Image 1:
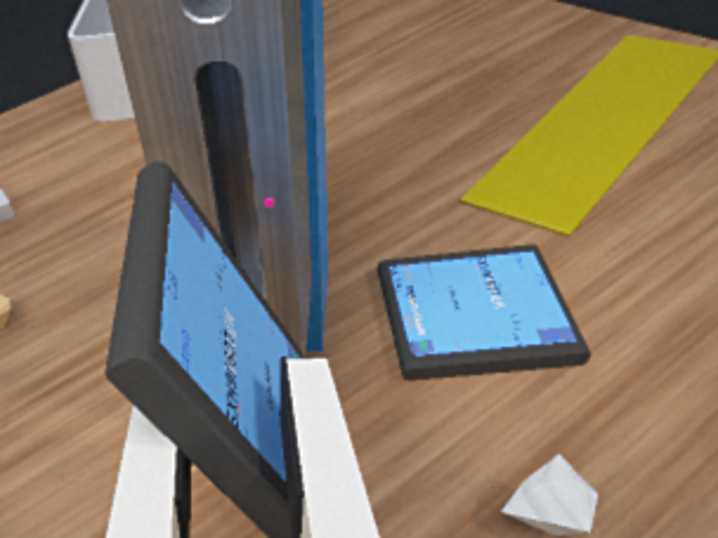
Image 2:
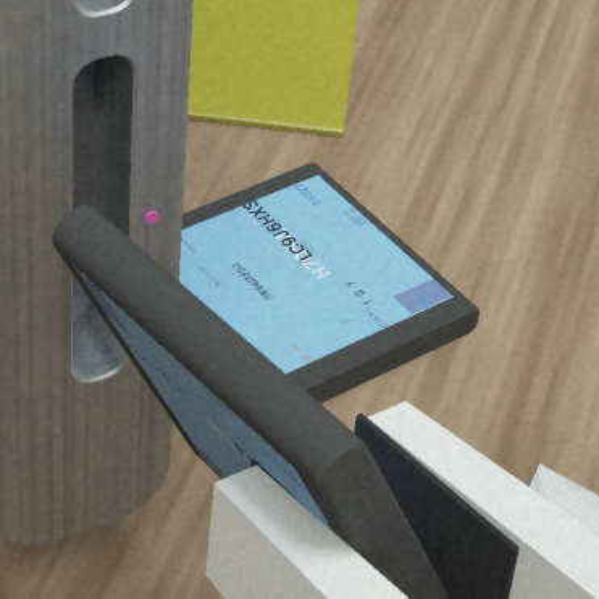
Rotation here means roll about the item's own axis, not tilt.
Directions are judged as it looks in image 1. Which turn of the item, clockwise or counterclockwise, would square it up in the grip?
clockwise
